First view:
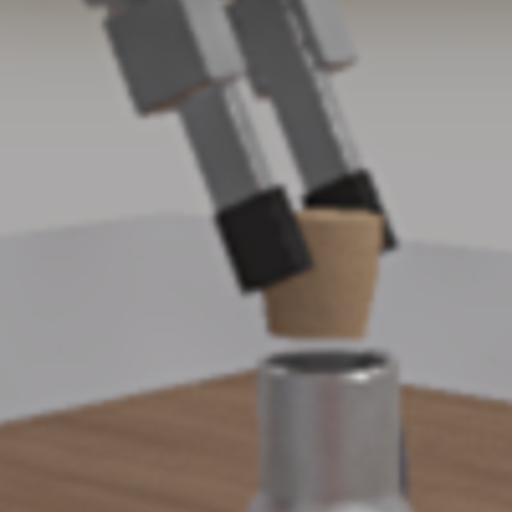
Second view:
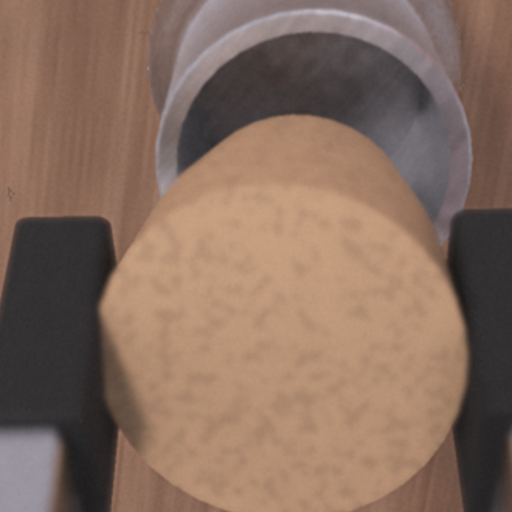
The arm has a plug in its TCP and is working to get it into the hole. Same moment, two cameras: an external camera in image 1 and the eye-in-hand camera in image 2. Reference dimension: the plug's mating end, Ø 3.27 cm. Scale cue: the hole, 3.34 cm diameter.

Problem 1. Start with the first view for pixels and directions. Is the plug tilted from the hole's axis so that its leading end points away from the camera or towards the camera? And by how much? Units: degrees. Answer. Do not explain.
towards, 4 degrees

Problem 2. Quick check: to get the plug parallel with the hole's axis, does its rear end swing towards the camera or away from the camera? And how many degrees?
towards, 4 degrees

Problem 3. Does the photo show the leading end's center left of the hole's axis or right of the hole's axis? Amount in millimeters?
left, 3.1 mm

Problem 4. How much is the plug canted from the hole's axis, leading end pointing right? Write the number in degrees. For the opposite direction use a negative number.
-2

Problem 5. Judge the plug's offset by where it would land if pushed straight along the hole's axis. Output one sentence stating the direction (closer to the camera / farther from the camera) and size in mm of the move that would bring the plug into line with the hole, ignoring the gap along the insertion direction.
Move it 4.3 mm closer to the camera.

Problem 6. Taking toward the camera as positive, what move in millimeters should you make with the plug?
4.3 mm
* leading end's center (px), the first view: [316, 335]
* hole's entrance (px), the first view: [327, 361]
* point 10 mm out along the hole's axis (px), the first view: [327, 325]
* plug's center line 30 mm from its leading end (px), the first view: [319, 225]
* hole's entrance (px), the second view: [313, 164]
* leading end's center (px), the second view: [298, 222]
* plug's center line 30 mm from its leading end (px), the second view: [281, 342]
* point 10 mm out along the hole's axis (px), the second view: [316, 194]
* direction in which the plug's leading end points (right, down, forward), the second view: [0.09, -0.27, 0.96]
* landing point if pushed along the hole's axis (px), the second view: [297, 202]
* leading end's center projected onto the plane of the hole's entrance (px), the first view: [316, 358]

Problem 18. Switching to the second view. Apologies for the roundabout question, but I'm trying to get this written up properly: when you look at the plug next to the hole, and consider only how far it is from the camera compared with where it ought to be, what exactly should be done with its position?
Move it closer to the camera

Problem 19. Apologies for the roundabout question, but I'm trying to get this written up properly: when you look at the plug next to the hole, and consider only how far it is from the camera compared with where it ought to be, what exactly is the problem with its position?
It's too far from the camera

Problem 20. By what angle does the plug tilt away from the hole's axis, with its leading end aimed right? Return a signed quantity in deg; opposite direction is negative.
+4
